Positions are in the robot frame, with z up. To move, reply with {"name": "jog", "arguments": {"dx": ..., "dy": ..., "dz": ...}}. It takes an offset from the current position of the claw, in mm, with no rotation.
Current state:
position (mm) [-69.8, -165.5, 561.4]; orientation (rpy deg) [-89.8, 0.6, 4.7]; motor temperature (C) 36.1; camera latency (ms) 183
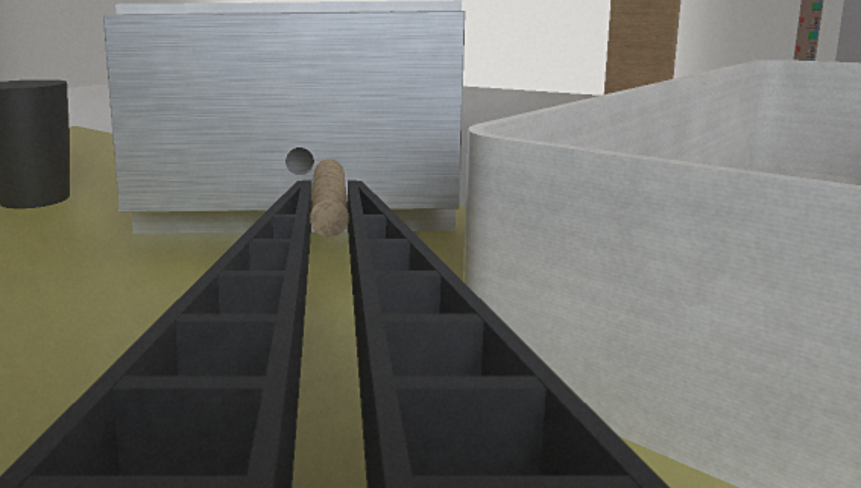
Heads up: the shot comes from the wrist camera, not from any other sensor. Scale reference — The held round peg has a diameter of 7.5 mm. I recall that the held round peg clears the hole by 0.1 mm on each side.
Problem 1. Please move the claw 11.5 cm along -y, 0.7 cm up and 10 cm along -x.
{"name": "jog", "arguments": {"dx": -100.0, "dy": -115.0, "dz": 7.0}}
